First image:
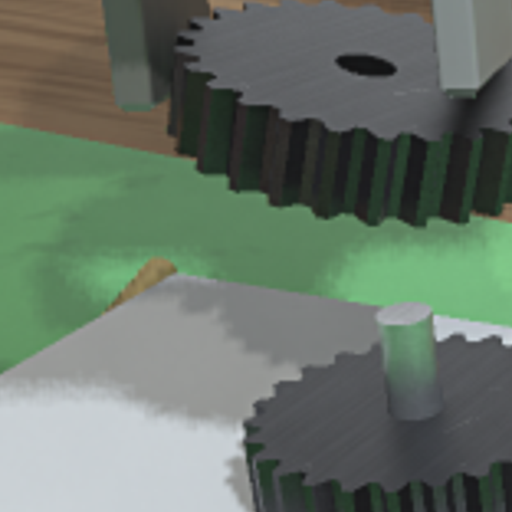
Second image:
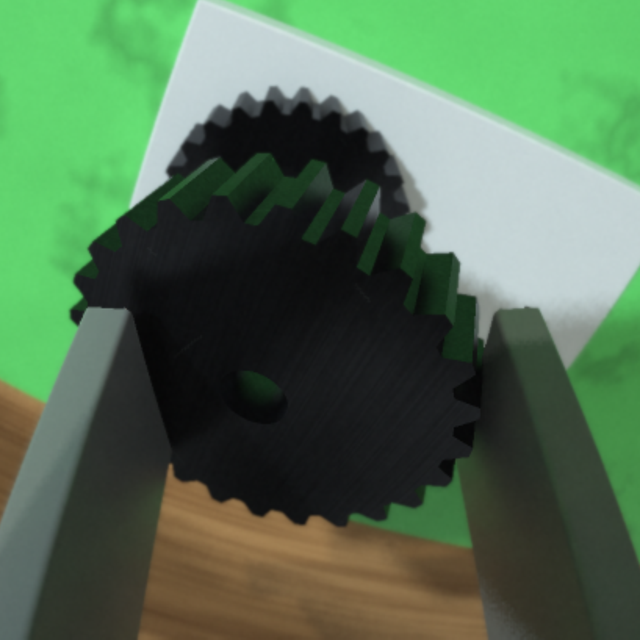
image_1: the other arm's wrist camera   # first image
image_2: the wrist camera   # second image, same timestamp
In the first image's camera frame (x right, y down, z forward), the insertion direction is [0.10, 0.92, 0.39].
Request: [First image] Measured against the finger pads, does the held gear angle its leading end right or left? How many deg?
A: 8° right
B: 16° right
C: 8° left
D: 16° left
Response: D
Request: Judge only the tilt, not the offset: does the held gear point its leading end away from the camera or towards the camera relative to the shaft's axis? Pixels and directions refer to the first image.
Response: away
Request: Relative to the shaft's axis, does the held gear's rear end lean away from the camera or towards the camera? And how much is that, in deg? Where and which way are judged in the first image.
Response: towards, 4°
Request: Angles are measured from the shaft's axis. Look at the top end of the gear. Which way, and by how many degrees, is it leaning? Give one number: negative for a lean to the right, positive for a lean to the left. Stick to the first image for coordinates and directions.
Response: -15°
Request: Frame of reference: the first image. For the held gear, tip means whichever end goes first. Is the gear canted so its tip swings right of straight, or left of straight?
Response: Left
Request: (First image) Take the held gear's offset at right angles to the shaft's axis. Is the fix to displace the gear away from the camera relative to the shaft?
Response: Yes
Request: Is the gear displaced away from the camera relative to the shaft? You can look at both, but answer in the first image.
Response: No
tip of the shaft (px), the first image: (403, 313)
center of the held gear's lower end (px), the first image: (354, 147)
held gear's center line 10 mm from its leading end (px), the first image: (366, 68)
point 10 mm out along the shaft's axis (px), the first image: (393, 238)
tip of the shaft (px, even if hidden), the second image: (278, 262)
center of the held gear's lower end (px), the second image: (285, 337)
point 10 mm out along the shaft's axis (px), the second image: (274, 299)
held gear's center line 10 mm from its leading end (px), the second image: (254, 396)
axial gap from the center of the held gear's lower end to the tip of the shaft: 23.2 mm
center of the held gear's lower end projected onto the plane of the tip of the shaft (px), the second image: (292, 240)
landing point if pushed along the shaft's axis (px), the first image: (379, 327)
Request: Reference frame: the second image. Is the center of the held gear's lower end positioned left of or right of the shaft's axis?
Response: right
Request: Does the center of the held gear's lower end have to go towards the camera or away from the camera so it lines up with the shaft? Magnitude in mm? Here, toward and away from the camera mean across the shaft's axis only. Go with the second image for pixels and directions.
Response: away, 4.0 mm
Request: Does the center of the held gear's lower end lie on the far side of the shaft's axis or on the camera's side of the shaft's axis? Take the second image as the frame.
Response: camera's side
